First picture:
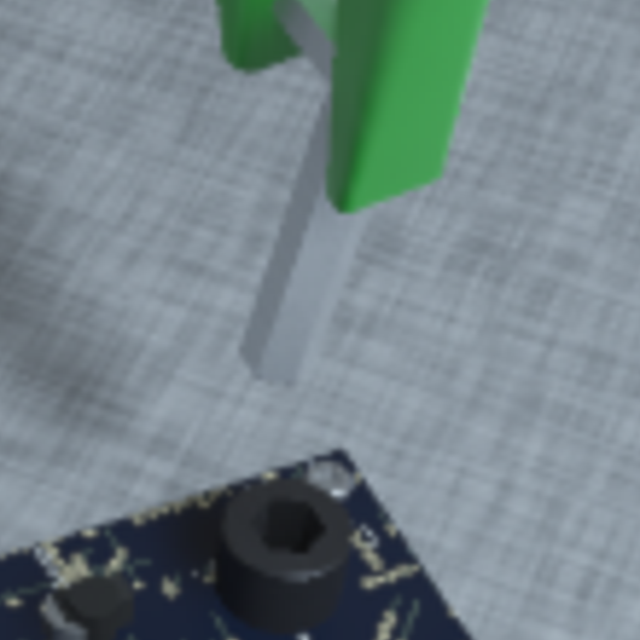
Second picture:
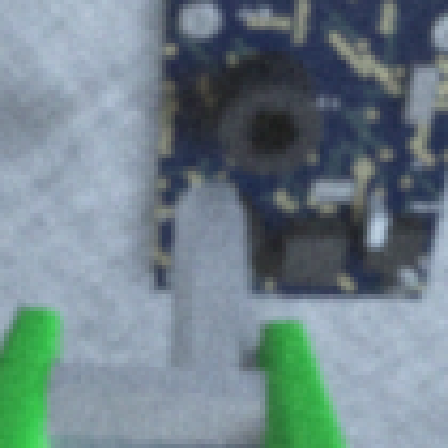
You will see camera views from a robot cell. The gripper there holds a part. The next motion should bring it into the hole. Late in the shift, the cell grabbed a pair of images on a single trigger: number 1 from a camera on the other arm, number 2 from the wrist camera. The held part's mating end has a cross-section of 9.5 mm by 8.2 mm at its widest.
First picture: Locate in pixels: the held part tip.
(274, 362)
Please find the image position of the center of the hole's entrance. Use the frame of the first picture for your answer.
(288, 525)
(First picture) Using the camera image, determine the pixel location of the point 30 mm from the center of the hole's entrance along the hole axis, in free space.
(316, 373)
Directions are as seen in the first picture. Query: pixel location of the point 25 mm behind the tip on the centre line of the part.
(326, 216)
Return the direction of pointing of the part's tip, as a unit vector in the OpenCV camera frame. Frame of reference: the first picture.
[-0.10, 0.70, 0.71]
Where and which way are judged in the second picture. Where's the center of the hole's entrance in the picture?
(270, 133)
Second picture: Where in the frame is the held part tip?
(209, 207)
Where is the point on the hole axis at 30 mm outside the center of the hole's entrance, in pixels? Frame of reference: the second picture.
(282, 250)
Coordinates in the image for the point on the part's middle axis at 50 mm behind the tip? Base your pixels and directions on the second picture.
(213, 437)
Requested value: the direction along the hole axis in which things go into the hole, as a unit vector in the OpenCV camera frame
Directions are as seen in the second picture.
[0.03, -0.39, 0.92]
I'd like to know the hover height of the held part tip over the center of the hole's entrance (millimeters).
21 mm
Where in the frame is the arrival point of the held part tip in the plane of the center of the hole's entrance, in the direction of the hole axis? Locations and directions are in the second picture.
(209, 127)
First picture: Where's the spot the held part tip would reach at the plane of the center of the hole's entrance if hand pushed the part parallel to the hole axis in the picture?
(256, 470)
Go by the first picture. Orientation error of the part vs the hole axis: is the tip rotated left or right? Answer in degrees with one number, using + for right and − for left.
-7
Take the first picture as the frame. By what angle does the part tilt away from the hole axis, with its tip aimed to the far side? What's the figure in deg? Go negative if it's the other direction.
-5
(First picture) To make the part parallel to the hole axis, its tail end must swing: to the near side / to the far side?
Near side
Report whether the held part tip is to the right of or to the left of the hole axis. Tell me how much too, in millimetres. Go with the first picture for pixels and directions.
Left, 5 mm
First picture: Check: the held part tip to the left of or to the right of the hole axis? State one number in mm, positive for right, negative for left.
-5
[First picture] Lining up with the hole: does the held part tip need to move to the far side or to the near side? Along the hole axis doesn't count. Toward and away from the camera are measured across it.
Near side
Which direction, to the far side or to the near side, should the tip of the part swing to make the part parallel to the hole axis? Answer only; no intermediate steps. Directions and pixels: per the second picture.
Near side
